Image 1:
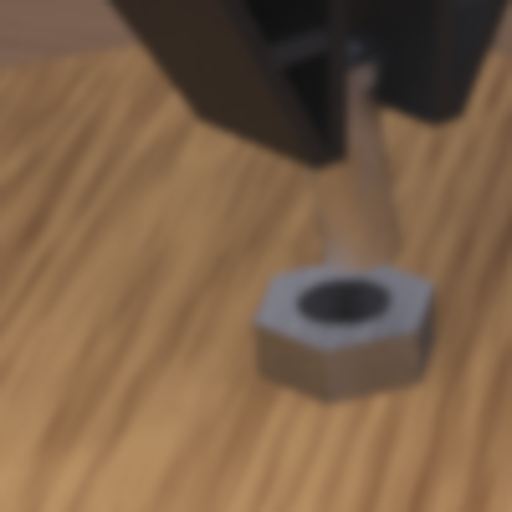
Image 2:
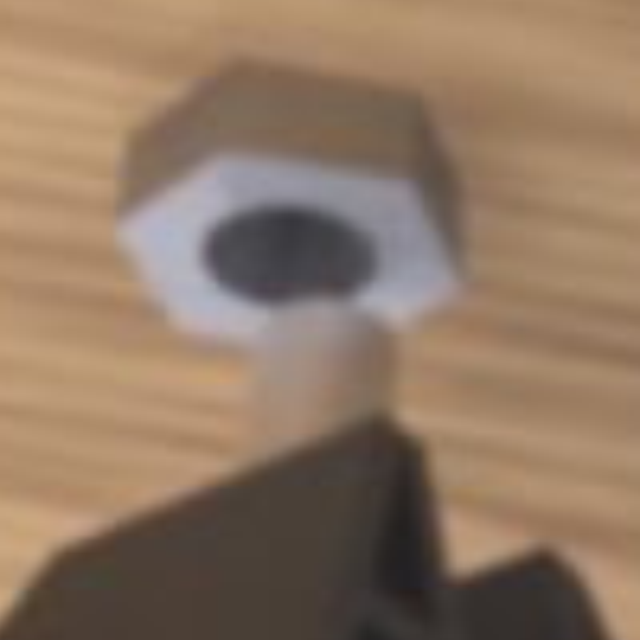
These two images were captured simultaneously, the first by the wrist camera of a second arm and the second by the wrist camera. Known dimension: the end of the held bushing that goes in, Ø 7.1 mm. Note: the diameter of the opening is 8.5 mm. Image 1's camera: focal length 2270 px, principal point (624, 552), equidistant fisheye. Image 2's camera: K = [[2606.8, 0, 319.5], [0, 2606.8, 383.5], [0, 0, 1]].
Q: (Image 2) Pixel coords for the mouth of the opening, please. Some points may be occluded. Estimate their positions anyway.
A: (289, 259)

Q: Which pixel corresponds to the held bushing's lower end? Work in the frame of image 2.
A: (326, 348)

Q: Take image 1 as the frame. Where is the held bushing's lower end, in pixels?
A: (362, 252)

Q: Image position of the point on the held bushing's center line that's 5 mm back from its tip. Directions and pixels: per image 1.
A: (354, 202)

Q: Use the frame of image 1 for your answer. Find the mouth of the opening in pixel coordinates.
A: (344, 301)

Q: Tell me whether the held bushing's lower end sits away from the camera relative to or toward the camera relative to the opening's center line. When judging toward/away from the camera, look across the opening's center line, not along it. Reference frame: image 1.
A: away

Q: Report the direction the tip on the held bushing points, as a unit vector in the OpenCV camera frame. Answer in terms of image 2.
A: [0.06, -0.77, 0.63]

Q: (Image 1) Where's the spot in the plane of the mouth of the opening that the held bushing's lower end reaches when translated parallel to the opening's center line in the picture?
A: (364, 289)

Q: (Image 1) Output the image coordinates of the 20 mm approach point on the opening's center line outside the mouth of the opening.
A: (332, 93)

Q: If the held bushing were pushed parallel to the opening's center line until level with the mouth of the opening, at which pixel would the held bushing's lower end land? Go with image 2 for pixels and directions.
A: (331, 283)

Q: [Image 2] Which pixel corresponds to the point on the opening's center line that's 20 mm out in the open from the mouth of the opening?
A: (256, 633)

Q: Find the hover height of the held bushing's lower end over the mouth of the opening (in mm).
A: 3.8 mm

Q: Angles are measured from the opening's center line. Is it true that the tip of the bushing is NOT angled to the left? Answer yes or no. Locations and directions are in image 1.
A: yes

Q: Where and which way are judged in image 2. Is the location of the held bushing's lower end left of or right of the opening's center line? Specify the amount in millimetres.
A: right, 2.1 mm

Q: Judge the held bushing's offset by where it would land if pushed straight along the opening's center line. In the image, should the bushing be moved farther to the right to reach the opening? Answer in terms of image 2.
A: No

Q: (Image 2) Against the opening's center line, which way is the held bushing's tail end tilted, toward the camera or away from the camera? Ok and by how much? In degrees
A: toward, 6 deg

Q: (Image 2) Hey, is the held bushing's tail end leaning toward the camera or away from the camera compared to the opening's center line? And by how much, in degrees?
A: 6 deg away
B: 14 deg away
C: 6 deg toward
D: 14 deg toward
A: C
